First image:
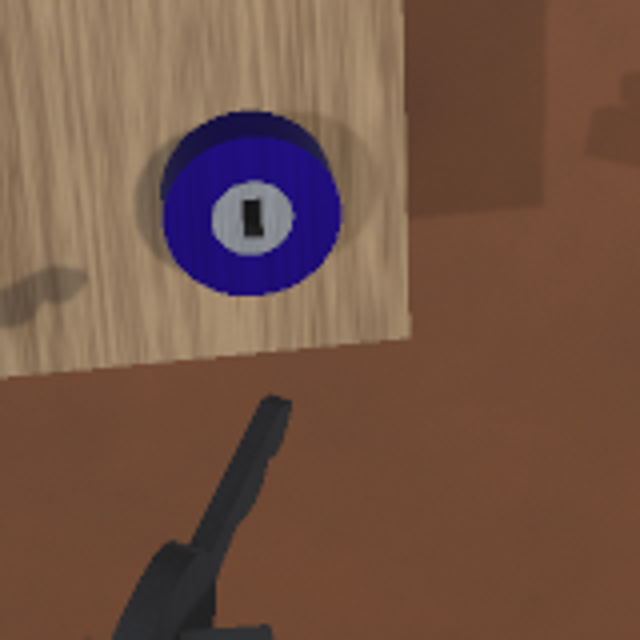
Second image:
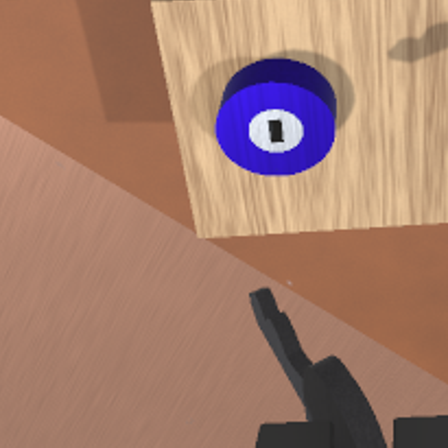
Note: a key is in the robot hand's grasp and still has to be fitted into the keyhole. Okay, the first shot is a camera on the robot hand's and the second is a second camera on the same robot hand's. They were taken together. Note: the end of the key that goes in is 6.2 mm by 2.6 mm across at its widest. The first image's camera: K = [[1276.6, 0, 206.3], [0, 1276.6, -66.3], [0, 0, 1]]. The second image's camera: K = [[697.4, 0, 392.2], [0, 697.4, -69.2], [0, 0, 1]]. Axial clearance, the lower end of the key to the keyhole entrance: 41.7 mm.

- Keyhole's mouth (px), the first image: (252, 218)
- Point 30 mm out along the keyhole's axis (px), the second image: (260, 240)
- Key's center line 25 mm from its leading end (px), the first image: (192, 587)
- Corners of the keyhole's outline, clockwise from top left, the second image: (267, 119), (281, 119), (283, 142), (270, 142)
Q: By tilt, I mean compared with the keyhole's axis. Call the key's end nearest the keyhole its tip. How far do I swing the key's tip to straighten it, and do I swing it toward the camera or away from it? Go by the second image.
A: 18°, toward the camera
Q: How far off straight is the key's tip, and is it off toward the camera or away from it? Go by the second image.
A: 18°, away from the camera
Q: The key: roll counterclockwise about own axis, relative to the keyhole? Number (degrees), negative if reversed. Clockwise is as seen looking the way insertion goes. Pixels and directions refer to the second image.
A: -2
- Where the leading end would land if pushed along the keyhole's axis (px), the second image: (279, 129)
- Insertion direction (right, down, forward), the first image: [-0.07, -0.30, 0.95]
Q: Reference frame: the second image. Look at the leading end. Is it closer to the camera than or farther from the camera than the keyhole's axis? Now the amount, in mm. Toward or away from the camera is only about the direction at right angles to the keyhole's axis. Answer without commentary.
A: Closer, 1 mm
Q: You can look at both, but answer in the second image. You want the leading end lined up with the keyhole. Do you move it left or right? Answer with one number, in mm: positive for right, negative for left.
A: -1
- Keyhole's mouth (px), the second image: (275, 131)
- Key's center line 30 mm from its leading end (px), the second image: (336, 428)
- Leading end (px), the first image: (281, 402)
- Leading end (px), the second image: (256, 294)
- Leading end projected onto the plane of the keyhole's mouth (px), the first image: (247, 221)
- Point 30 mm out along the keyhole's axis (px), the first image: (276, 339)
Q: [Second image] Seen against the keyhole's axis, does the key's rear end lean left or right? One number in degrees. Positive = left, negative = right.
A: -26
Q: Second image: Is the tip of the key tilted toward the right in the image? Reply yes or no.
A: no
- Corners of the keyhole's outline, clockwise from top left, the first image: (241, 200), (261, 198), (263, 236), (244, 238)
